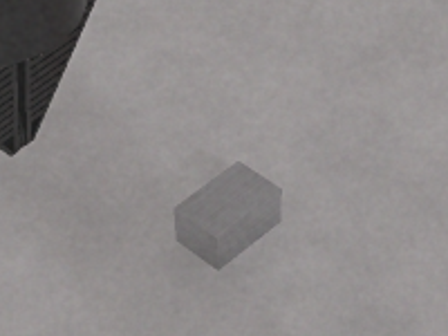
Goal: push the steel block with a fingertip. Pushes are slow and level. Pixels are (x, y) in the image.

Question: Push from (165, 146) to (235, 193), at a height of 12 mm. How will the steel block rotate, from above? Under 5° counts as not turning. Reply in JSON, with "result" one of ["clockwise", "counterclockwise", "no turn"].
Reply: {"result": "clockwise"}
